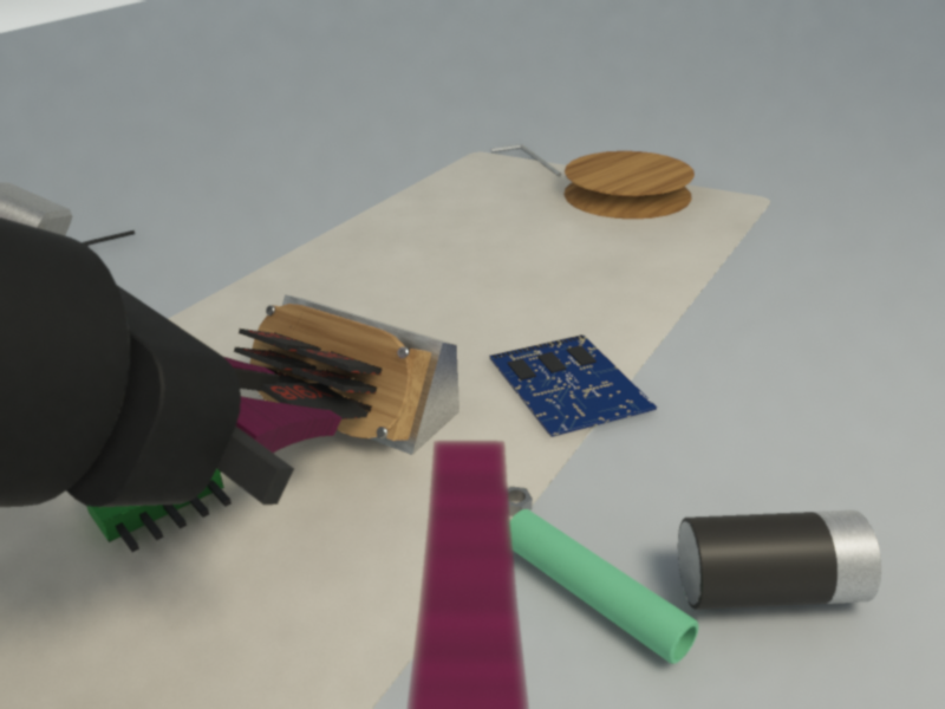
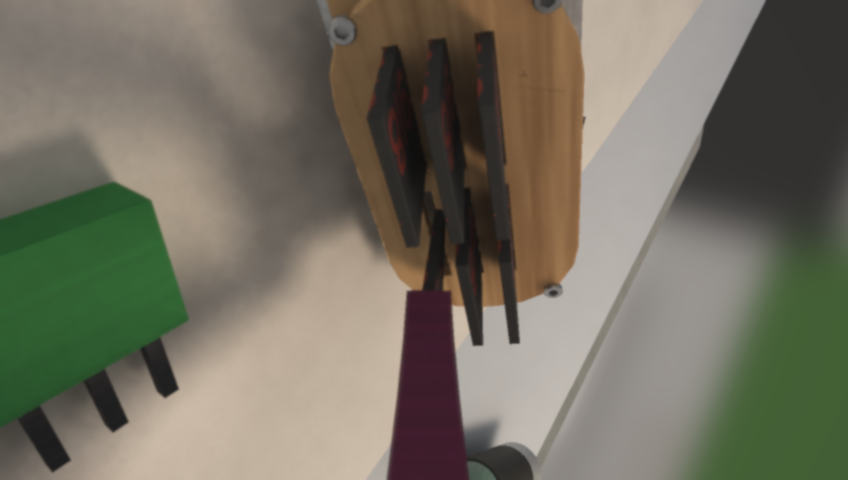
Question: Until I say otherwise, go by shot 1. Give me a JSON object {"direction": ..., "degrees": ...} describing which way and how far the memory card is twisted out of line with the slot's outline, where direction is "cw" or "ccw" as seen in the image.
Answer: {"direction": "cw", "degrees": 11}

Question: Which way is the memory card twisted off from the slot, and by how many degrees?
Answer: Clockwise, 11°

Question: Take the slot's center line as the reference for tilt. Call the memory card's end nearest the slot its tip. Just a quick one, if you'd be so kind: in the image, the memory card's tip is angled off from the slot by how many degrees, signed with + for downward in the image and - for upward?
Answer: -4°

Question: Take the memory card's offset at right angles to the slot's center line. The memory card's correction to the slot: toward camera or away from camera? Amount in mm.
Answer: Away from camera, 1.6 mm.

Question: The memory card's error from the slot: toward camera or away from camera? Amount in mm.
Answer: Toward camera, 1.6 mm.
